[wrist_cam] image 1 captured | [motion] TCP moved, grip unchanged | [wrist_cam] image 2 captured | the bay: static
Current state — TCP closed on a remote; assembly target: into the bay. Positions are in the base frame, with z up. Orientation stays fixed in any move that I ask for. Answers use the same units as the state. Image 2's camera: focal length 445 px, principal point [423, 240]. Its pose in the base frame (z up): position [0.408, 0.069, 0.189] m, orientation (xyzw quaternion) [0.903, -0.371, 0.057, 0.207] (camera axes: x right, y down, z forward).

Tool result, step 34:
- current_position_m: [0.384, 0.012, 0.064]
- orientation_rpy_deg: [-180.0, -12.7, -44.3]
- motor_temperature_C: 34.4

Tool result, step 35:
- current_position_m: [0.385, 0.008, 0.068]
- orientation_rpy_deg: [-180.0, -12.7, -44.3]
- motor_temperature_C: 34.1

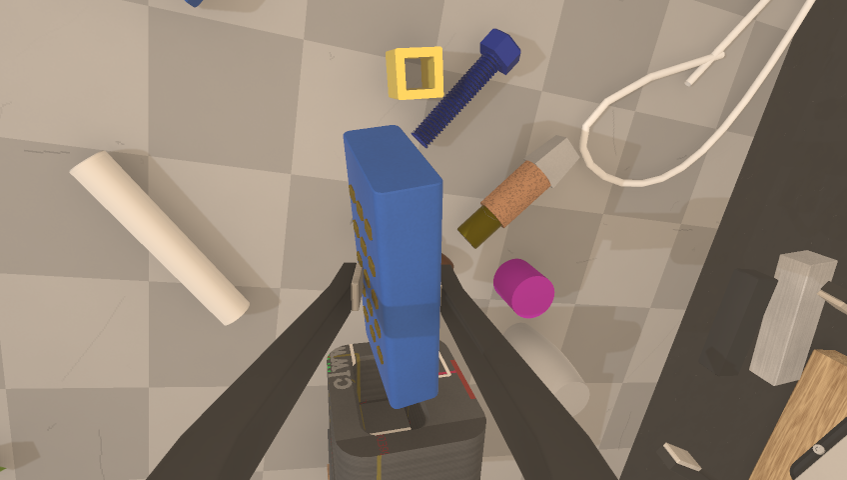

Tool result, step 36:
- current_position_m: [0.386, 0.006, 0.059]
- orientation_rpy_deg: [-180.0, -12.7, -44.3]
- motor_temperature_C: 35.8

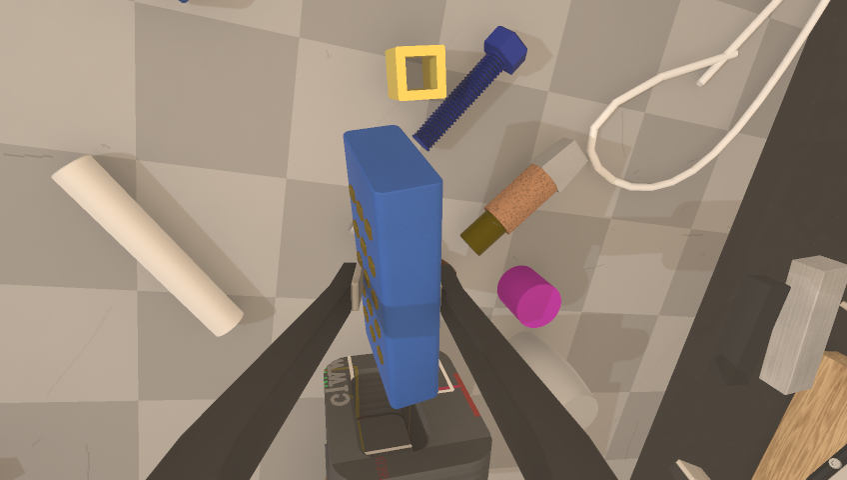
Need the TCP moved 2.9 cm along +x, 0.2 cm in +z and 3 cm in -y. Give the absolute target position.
[0.415, -0.024, 0.061]
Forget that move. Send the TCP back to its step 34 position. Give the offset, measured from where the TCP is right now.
[-0.002, 0.006, 0.005]
